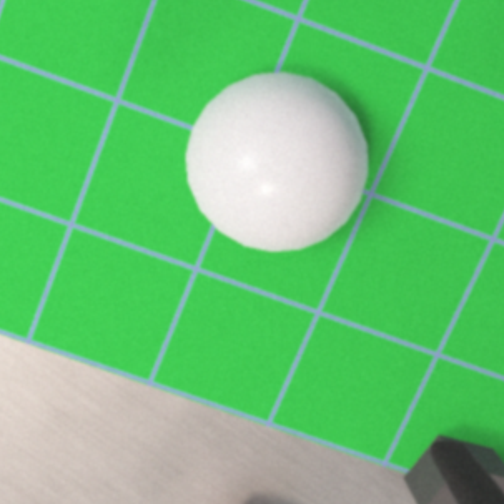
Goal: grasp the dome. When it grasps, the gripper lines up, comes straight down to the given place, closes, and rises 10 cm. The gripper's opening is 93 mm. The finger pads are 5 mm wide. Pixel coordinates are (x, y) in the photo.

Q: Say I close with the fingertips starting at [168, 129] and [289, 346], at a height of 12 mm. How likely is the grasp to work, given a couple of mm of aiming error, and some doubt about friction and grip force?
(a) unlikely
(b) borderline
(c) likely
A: a
